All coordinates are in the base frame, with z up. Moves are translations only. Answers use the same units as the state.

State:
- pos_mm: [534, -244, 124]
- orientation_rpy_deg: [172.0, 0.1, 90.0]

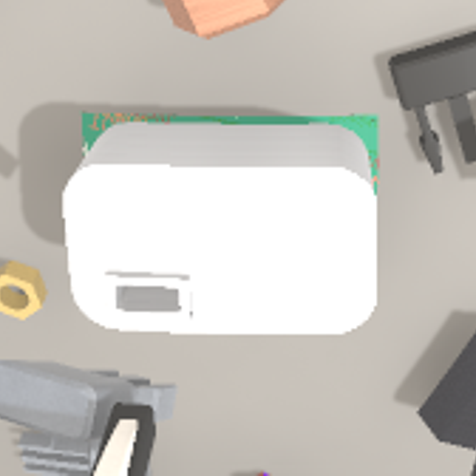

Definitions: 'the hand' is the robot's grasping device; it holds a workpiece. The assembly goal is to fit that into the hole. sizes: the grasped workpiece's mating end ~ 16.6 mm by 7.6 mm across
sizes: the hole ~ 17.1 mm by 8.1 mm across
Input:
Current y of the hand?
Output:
-244 mm
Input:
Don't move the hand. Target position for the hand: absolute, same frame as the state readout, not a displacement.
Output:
[534, -244, 124]
